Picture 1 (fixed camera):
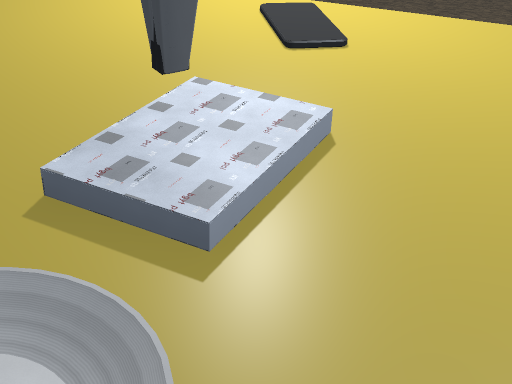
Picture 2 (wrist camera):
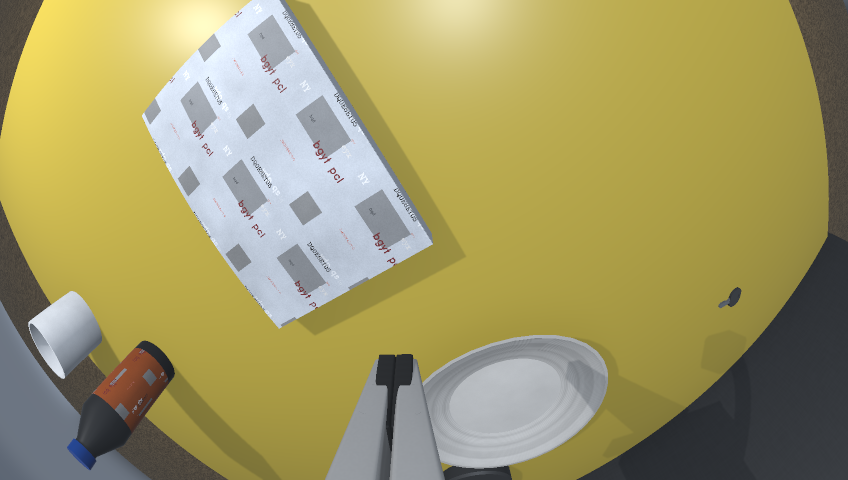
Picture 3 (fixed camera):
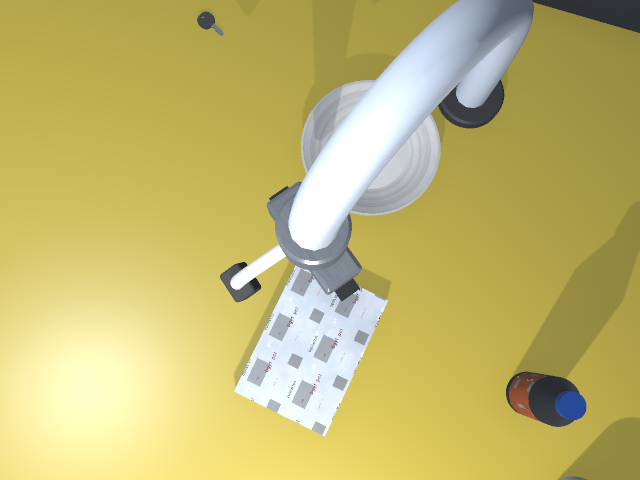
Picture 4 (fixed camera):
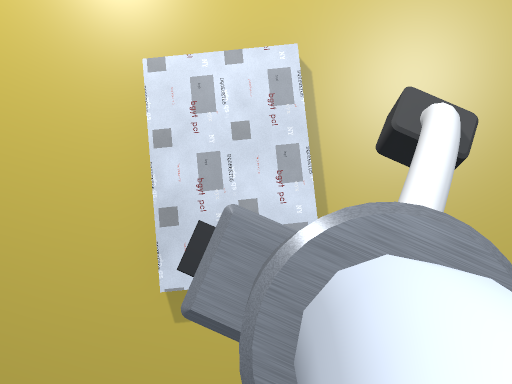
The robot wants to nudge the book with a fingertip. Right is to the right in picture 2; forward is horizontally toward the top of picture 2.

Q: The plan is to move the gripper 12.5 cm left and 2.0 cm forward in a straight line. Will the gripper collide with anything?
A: No.
